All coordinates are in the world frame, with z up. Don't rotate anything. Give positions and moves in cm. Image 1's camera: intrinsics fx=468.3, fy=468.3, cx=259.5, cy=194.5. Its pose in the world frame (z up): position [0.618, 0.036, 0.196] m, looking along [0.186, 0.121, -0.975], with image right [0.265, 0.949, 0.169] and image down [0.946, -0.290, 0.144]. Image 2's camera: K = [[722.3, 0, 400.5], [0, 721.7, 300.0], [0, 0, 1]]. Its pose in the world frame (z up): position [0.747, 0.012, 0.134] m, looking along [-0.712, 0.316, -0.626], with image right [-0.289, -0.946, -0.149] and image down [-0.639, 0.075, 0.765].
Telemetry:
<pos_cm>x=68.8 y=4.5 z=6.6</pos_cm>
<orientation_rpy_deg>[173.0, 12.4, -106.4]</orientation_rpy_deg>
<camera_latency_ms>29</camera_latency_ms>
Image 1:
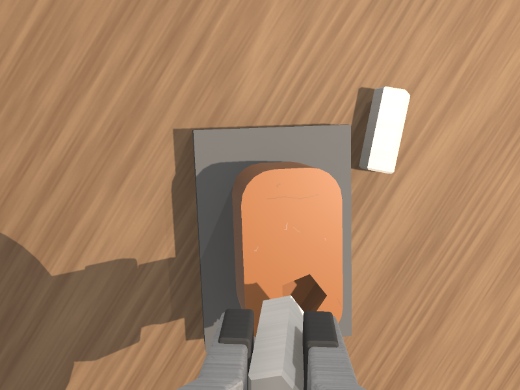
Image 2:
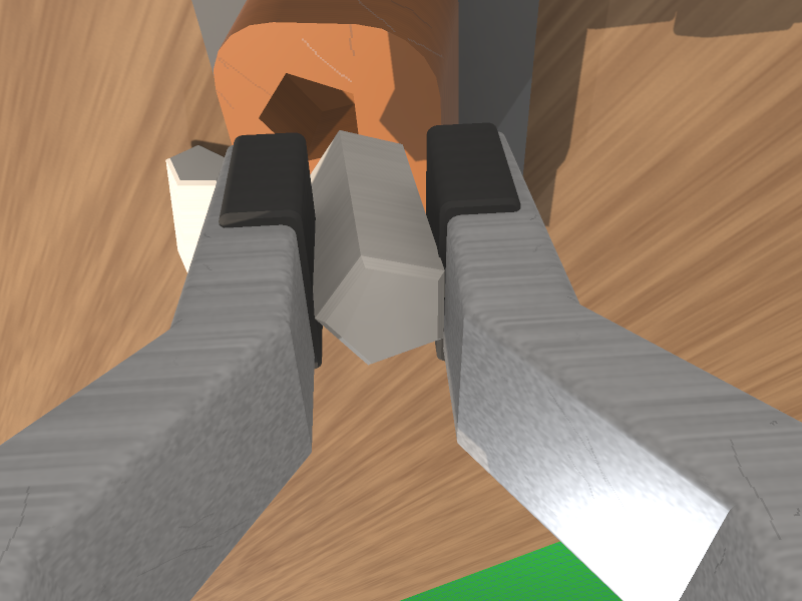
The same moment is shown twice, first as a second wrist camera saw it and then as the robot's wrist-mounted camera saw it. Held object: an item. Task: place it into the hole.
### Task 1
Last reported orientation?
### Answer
[173.0, 12.4, -106.4]
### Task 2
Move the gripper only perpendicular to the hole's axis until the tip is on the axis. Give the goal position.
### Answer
x=69.1 y=5.4 z=6.6
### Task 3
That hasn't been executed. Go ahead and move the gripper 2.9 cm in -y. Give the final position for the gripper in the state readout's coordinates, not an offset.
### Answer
x=68.8 y=1.6 z=6.6
